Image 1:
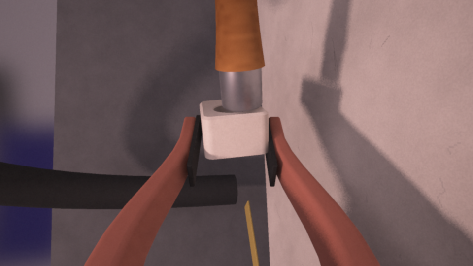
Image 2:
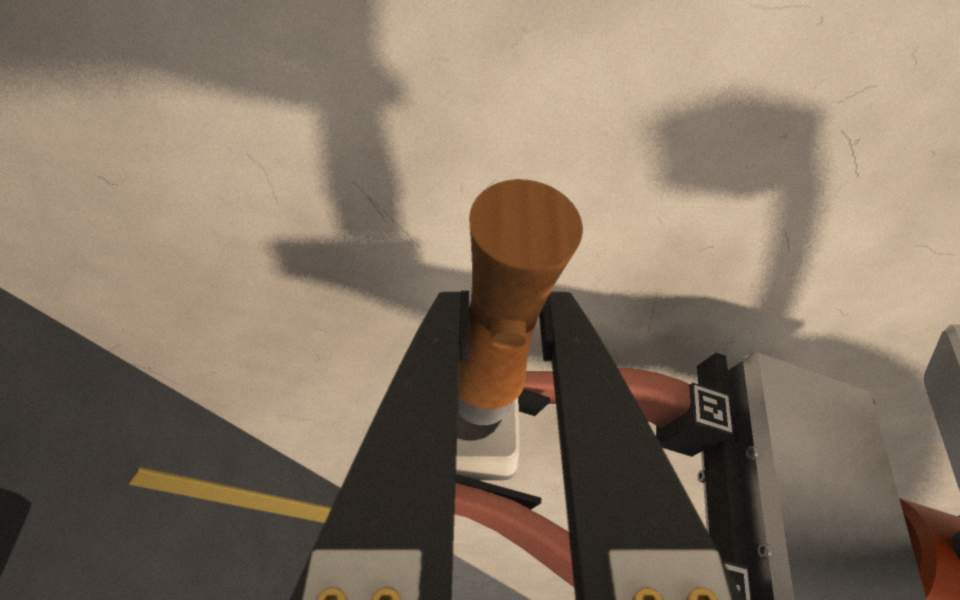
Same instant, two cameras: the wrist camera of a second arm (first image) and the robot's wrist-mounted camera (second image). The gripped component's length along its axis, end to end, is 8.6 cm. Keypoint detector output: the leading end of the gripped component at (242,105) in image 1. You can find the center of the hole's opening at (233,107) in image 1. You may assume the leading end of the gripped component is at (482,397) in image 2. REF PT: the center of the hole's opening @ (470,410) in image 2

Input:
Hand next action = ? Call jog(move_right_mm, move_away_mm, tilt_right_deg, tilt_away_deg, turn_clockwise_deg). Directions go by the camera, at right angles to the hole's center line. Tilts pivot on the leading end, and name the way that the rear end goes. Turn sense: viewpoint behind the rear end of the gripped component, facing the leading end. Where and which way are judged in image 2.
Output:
jog(-3.6, -3.5, -6, 2, 0)
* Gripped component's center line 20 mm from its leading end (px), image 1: (239,61)
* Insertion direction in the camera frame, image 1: [0.05, 0.94, 0.32]
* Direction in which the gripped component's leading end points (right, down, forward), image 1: [0.07, 0.90, 0.42]
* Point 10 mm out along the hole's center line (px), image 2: (470,396)
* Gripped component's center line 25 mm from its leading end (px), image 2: (490,362)
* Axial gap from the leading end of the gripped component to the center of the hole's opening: 1.6 mm
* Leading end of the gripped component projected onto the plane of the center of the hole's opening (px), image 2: (482,399)
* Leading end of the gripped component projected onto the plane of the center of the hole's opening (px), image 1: (242,108)
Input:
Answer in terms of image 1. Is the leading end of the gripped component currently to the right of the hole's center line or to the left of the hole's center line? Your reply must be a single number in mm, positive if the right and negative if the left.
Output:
4.1
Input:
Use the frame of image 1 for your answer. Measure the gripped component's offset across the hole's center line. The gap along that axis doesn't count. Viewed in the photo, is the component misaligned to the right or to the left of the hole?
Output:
Right
